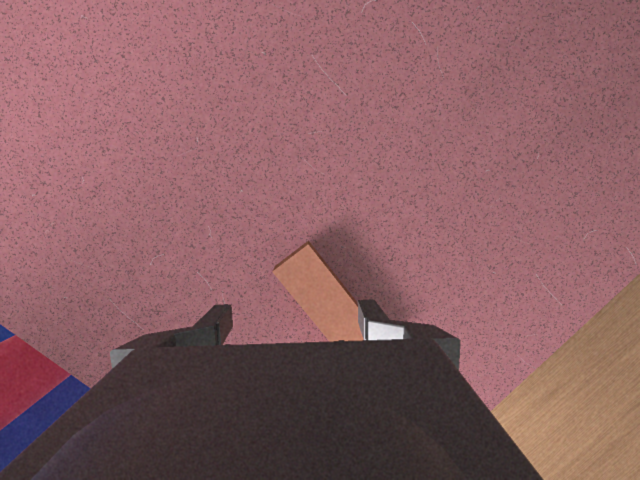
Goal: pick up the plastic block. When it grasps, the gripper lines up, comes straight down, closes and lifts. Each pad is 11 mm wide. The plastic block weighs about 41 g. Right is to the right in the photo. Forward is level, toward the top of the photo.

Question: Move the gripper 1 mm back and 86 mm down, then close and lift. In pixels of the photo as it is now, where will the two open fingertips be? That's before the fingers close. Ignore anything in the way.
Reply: (261, 268) and (341, 265)

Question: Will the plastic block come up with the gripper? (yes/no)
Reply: yes
